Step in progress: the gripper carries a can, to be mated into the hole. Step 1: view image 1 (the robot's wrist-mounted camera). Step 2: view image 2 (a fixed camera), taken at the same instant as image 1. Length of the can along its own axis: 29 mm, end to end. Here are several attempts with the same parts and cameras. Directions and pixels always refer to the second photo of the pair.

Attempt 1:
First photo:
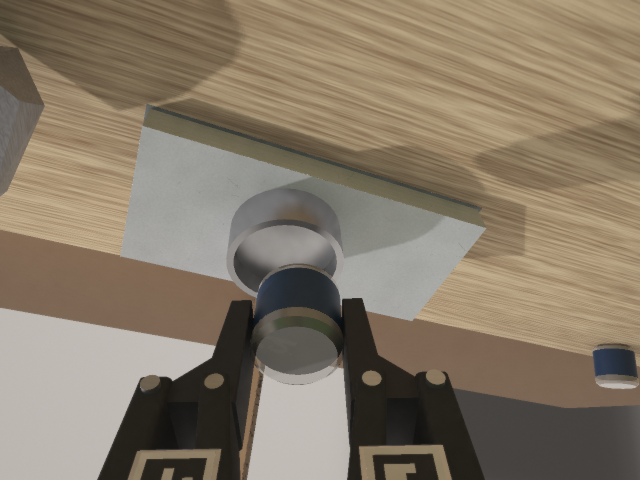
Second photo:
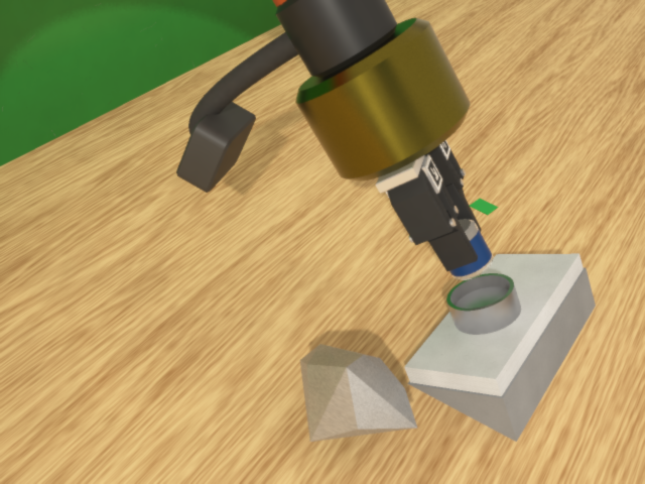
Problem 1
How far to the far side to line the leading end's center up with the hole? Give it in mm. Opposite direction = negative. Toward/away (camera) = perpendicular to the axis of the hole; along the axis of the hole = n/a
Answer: -4.4
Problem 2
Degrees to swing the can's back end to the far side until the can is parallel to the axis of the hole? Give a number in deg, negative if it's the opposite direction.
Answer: 0
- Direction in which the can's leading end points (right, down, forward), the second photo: [0.51, 0.80, 0.31]
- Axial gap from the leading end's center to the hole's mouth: 13.8 mm

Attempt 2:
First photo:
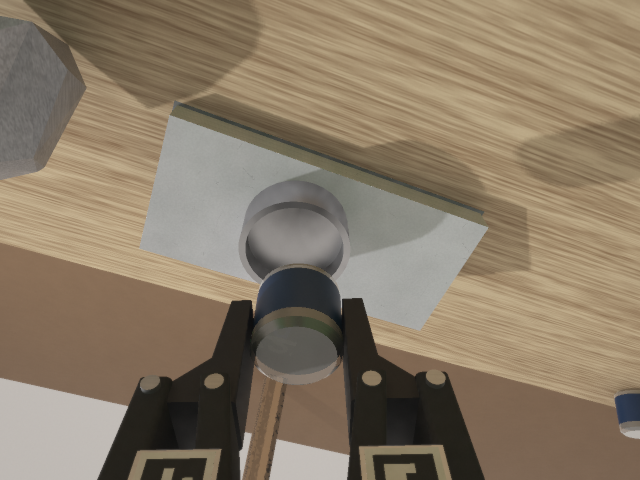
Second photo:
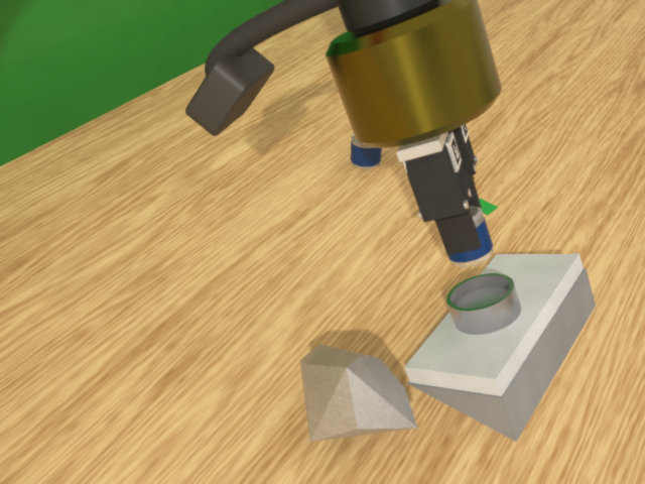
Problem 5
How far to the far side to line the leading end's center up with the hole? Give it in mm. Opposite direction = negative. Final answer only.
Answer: -1.8
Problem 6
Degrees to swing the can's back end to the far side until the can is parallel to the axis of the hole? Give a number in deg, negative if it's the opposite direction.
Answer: 0
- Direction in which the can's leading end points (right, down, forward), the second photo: [0.36, 0.86, 0.36]
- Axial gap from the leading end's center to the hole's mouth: 22.8 mm

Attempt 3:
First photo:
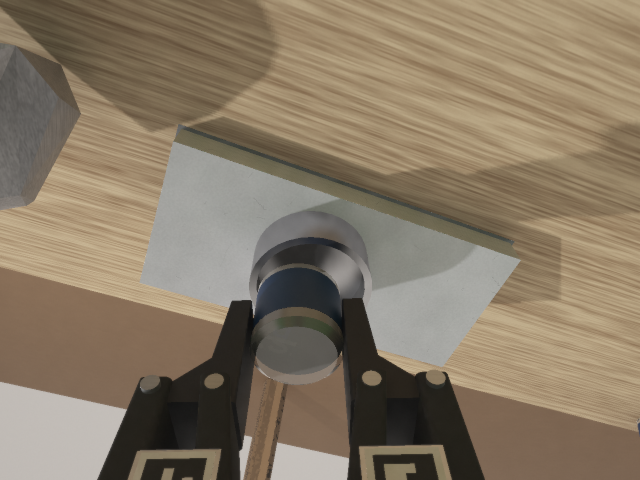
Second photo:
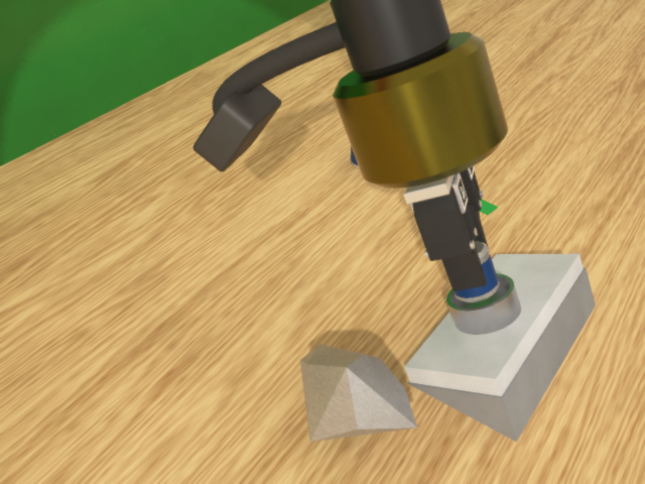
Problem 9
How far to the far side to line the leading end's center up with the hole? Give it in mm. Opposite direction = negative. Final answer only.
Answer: 3.7
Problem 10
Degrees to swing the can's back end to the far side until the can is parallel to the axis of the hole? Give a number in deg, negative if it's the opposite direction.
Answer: 0
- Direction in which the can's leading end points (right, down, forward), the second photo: [0.35, 0.86, 0.36]
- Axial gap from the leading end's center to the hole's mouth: 2.3 mm

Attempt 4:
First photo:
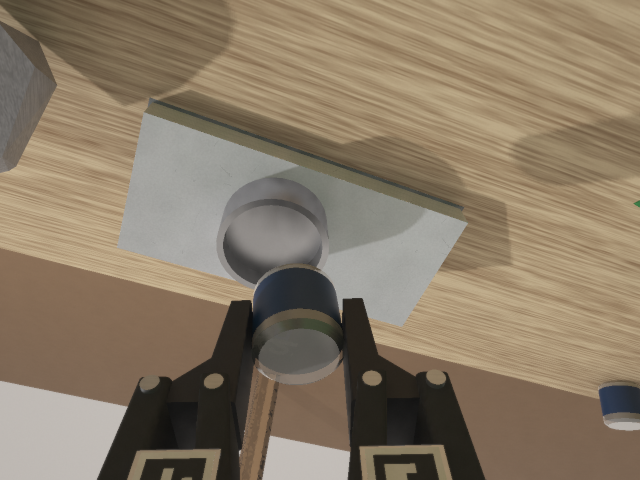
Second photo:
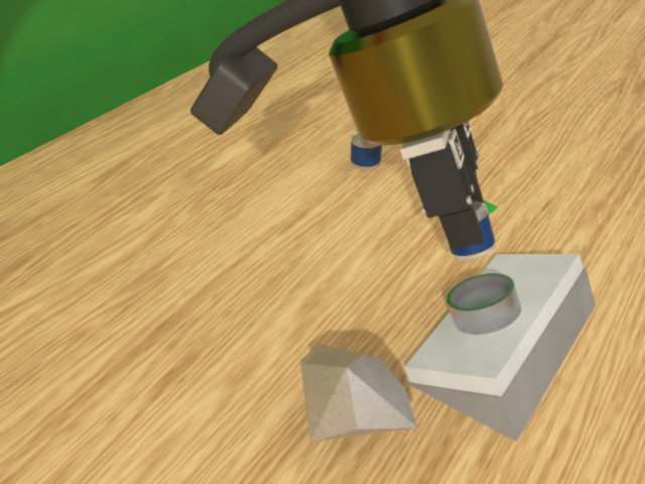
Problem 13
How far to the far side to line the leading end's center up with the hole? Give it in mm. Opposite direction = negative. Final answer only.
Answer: -7.3
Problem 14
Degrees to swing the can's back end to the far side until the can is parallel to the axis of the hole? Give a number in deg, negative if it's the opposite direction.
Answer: -3
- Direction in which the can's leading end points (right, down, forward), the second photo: [0.32, 0.89, 0.32]
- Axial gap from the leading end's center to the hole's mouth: 22.7 mm

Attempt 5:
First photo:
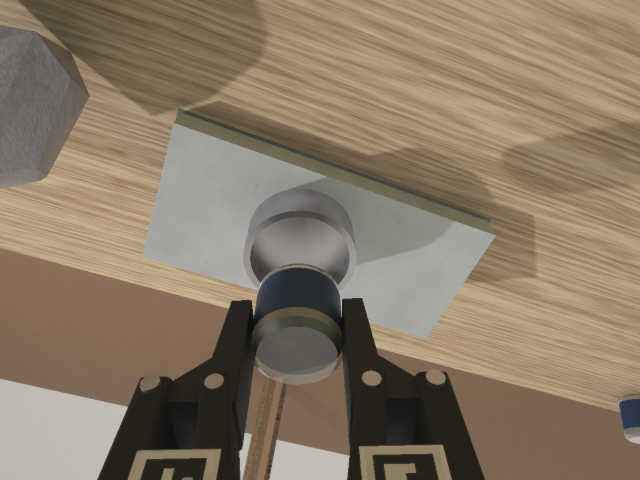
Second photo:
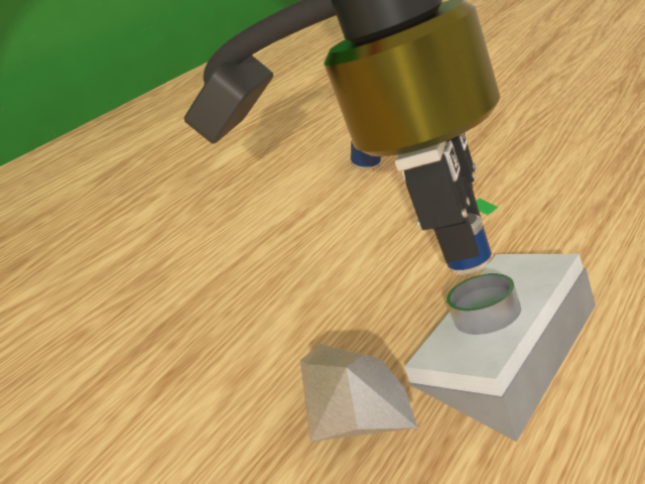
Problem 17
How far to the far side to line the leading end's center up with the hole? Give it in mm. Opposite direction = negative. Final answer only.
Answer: 0.0
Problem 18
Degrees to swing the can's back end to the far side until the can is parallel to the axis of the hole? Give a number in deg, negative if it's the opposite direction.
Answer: 0
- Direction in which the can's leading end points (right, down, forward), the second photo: [0.36, 0.86, 0.35]
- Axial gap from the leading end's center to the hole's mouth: 19.1 mm
